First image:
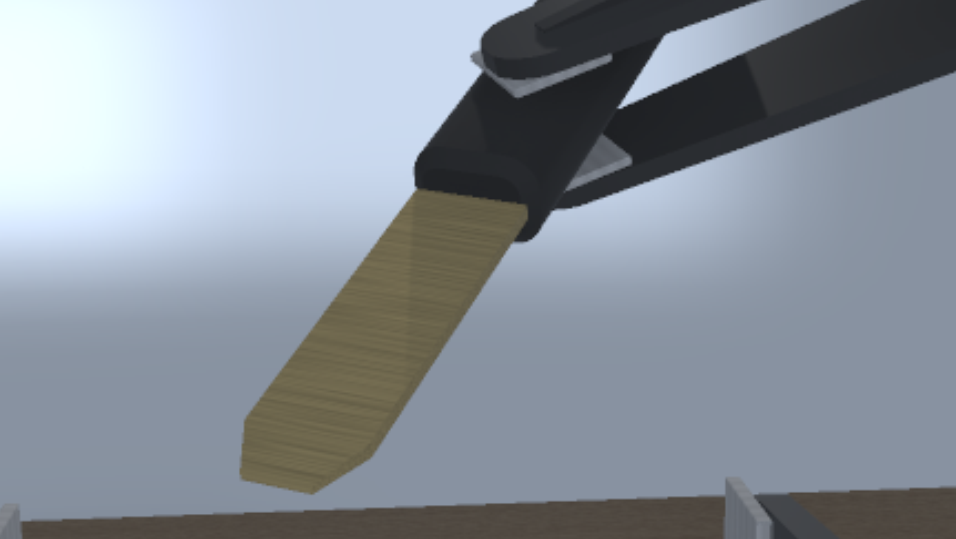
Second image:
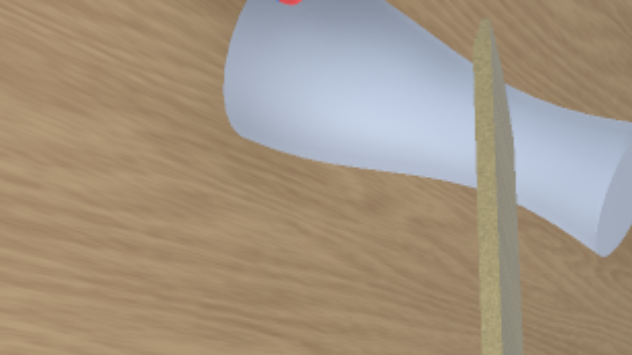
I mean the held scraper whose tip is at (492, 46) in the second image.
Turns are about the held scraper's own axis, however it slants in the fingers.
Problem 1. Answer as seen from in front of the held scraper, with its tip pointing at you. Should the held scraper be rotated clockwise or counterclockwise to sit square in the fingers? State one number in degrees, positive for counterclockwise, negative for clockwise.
+9
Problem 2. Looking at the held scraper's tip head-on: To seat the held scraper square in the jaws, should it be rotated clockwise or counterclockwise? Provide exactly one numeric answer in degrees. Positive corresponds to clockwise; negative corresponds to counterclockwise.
-9
